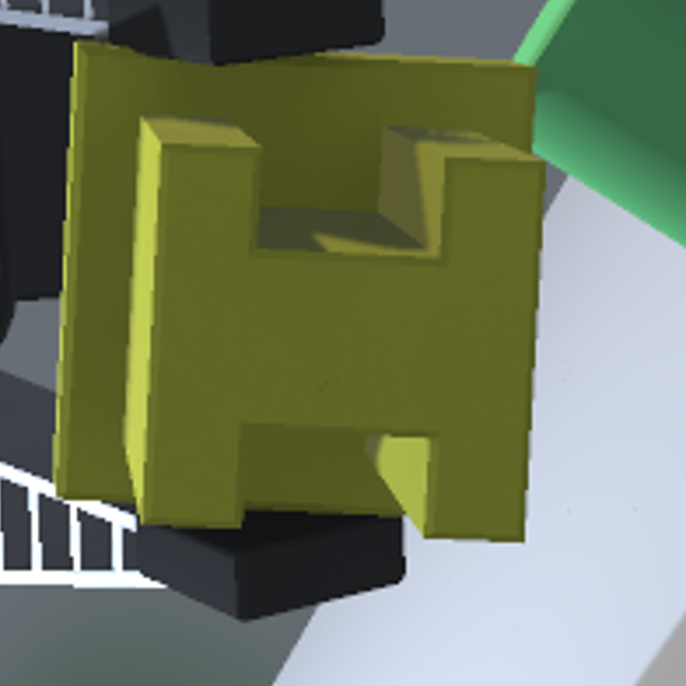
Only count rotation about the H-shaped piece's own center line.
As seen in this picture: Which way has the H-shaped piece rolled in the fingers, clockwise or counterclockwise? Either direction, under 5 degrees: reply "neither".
clockwise
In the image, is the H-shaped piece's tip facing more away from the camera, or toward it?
toward
